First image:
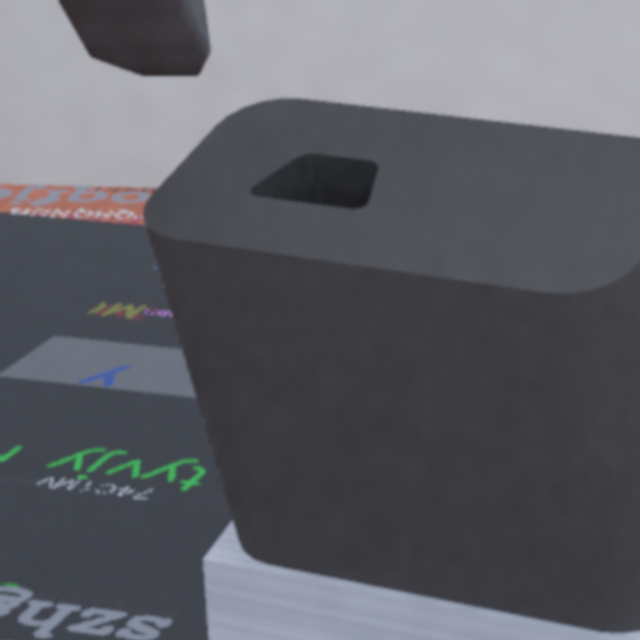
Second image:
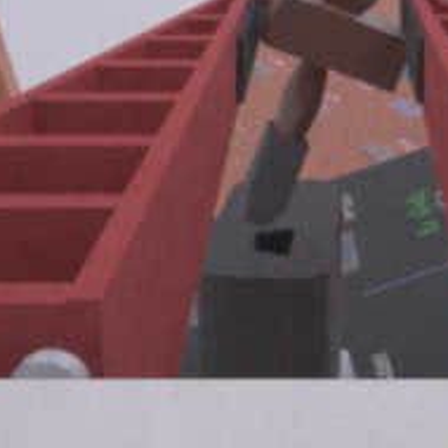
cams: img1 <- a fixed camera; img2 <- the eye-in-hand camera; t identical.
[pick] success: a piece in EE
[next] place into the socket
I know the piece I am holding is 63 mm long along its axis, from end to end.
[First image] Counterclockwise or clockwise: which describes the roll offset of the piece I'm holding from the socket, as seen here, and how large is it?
Counterclockwise, 12°.
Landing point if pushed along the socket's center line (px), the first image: (198, 153)
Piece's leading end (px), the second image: (253, 219)
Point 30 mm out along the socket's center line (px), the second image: (273, 100)
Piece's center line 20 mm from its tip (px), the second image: (291, 122)

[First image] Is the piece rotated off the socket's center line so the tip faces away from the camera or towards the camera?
Away
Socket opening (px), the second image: (272, 241)

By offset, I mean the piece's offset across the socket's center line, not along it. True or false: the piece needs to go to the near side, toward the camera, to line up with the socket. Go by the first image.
True
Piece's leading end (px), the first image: (173, 60)
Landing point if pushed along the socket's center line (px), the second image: (253, 274)

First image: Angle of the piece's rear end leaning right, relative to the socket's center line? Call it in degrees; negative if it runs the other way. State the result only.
-8
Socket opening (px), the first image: (322, 179)
